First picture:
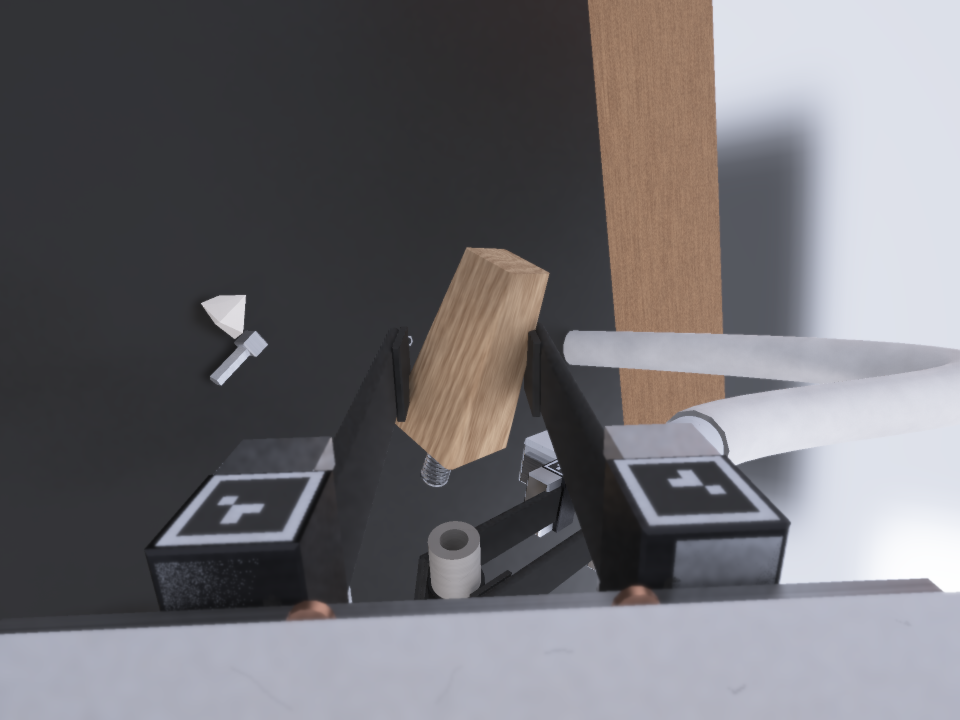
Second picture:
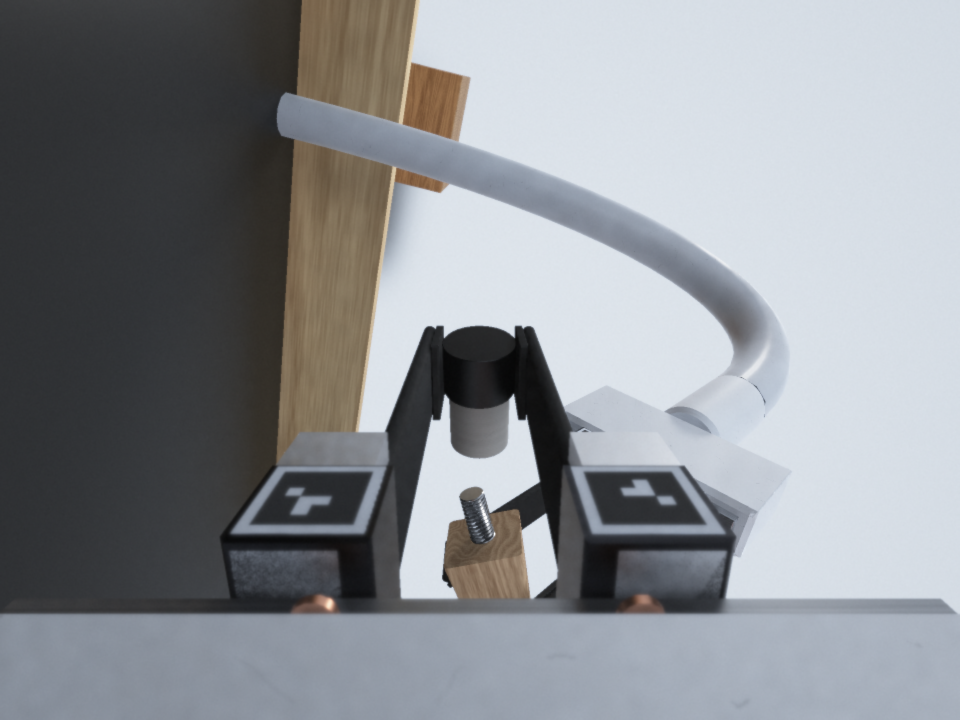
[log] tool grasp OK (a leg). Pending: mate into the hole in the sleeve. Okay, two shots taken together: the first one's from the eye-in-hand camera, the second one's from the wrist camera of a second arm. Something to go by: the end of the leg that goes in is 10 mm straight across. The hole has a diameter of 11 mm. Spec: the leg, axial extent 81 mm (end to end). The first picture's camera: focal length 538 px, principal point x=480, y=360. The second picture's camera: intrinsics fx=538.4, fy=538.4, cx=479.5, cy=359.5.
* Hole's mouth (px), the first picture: x=453, y=539
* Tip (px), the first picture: x=433, y=478
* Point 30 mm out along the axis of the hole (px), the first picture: x=450, y=475
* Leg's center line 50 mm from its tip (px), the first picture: x=476, y=354
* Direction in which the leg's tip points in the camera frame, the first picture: [-0.30, 0.86, 0.41]
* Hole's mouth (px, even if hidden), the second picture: x=479, y=439
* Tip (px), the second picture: x=471, y=493
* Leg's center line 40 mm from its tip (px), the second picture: x=494, y=578
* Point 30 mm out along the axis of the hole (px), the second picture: x=479, y=502
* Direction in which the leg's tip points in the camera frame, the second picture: [-0.23, -0.93, -0.29]
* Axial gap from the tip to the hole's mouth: 30.4 mm
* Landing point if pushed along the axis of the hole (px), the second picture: x=470, y=429
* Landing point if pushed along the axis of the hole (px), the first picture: x=438, y=543
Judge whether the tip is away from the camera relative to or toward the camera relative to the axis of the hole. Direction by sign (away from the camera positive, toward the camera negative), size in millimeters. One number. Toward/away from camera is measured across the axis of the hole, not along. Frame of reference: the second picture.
+5.2
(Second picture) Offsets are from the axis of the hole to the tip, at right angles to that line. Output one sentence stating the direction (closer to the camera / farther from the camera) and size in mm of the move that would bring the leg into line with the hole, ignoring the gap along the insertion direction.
Move it 5.2 mm closer to the camera.
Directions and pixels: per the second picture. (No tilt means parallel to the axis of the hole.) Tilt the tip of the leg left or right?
Right
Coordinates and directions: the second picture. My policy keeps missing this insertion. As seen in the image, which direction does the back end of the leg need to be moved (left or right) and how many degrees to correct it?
Left, 13 degrees
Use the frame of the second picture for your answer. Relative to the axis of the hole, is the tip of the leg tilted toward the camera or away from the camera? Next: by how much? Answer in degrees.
Away, 14 deg
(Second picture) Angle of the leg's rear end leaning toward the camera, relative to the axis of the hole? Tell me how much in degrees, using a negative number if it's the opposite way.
+14
